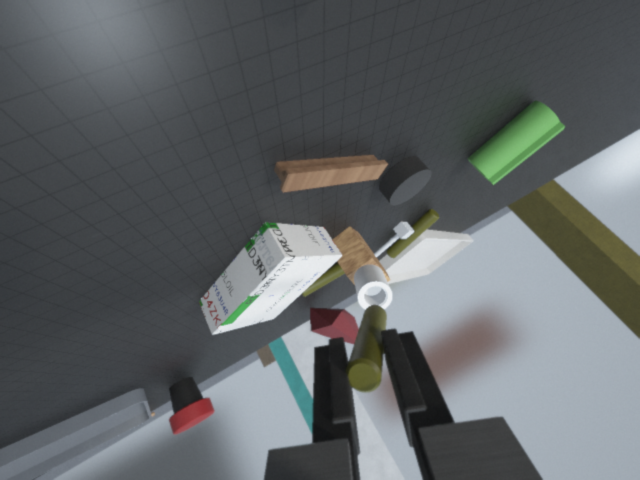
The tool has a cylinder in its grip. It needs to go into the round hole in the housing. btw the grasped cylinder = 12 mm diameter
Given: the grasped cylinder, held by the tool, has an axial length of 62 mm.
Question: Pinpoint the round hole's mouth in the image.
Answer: [375, 296]

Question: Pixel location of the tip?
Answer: [375, 315]

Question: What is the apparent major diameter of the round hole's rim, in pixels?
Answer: 22

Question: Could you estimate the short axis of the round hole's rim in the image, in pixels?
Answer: 19

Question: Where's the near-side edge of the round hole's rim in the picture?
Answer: [372, 287]

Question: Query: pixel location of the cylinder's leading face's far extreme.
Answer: [377, 323]

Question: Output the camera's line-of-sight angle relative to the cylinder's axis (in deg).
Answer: 19

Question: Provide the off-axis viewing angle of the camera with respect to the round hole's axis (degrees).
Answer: 31

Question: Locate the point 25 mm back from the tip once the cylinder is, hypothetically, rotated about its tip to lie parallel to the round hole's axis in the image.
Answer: [384, 346]

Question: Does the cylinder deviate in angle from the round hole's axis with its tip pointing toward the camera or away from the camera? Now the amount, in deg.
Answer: 17° away

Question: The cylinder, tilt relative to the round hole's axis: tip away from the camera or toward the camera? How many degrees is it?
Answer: 17° away

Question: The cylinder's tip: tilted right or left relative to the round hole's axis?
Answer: right

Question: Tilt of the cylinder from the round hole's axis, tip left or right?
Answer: right

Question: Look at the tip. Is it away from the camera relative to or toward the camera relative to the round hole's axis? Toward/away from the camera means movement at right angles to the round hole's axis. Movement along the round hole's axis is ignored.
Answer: toward

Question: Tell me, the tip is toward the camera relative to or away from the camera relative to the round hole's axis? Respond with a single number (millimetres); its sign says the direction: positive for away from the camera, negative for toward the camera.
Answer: -6
